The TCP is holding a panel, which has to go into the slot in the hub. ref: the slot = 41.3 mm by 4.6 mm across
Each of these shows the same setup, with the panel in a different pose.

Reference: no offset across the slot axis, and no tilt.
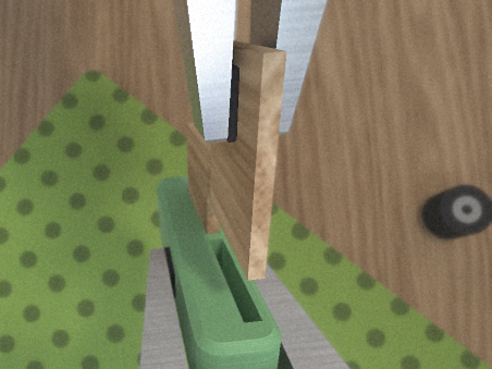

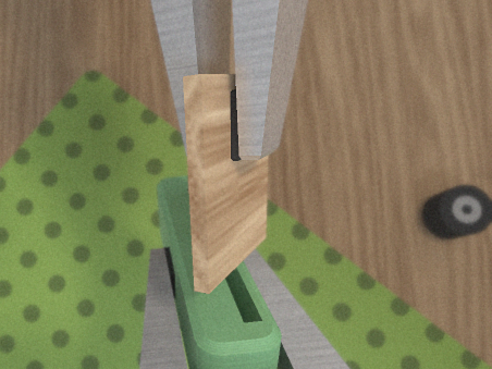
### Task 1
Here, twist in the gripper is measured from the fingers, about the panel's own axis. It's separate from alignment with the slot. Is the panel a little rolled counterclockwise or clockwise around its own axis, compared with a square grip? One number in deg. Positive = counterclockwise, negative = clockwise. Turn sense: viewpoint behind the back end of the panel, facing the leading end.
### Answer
0
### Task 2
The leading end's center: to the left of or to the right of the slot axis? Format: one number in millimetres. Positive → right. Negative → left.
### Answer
0.8
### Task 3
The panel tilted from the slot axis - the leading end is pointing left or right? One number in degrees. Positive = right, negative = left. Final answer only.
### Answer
3
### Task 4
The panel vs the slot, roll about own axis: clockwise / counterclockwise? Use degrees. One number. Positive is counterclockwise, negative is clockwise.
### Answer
-37
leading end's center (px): (235, 261)

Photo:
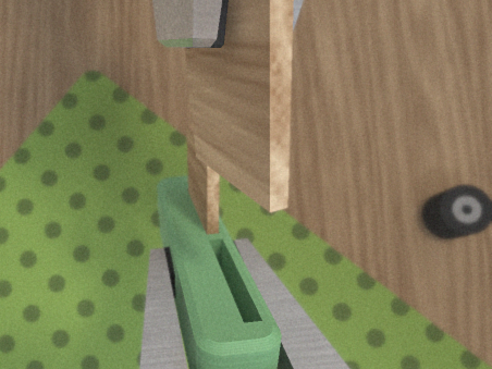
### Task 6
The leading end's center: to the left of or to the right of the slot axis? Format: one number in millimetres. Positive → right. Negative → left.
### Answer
-0.4
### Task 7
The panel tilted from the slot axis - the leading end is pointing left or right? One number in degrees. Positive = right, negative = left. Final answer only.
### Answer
5
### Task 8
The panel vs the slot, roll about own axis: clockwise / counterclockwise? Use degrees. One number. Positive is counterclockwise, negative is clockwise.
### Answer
10
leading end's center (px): (233, 178)
